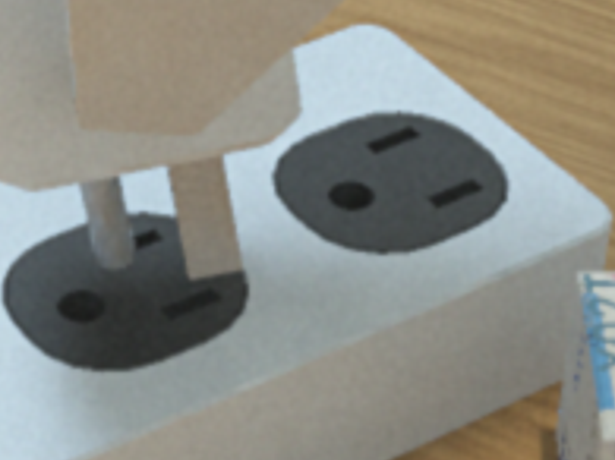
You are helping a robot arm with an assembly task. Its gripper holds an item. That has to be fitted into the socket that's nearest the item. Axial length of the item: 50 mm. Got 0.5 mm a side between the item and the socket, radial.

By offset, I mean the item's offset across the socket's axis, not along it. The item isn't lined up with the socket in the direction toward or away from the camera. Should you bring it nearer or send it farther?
Nearer

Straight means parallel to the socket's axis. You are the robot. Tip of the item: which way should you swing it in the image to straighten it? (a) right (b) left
b

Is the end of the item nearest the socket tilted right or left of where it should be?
right

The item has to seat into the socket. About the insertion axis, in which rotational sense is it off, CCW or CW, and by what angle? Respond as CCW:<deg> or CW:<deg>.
CW:24.8

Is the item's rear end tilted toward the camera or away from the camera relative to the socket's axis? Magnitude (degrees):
5.1° away
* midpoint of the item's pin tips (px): [165, 250]
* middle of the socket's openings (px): [124, 288]
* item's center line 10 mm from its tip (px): [151, 180]
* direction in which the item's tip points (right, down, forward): [0.19, 0.84, 0.50]
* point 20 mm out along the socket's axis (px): [122, 154]
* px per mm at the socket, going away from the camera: 5.6
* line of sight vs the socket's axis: 48.6°
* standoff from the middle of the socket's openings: 4.0 mm
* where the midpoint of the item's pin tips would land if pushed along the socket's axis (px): [166, 276]
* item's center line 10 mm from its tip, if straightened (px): [165, 183]
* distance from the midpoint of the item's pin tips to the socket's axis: 5.3 mm
